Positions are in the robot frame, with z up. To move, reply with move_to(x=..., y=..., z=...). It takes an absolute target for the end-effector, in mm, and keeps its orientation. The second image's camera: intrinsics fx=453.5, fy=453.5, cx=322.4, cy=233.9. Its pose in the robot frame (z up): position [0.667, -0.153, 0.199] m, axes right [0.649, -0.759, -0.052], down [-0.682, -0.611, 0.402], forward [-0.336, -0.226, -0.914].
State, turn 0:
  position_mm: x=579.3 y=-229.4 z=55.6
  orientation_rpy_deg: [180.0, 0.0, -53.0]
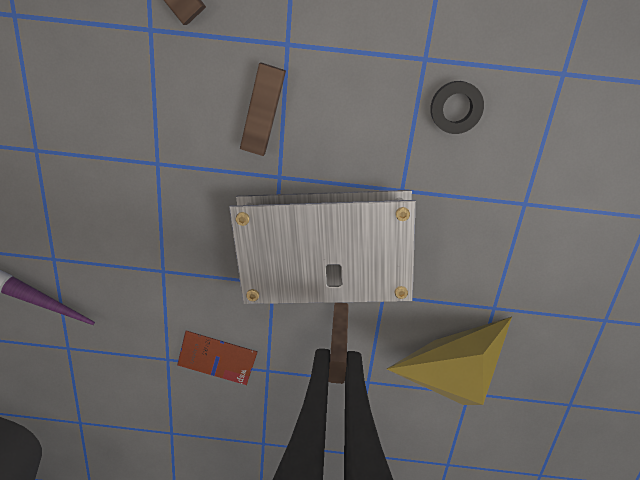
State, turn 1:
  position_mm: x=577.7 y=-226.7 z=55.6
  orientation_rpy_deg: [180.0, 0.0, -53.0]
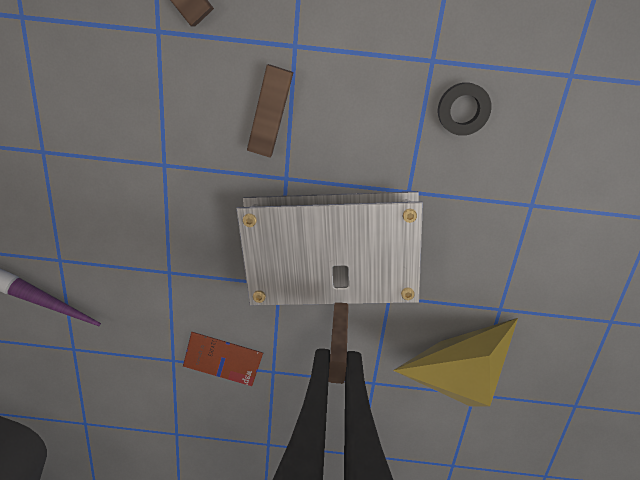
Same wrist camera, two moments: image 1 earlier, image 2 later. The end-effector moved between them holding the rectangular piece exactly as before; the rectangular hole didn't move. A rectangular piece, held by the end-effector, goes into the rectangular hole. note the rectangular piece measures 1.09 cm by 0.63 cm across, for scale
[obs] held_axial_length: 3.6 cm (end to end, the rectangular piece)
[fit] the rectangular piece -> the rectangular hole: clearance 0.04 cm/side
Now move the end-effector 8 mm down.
move_to(x=577.7, y=-226.7, z=47.6)
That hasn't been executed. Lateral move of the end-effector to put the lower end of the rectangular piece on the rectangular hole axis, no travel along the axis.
move_to(x=585.4, y=-219.5, z=55.6)
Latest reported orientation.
[180.0, 0.0, -53.0]
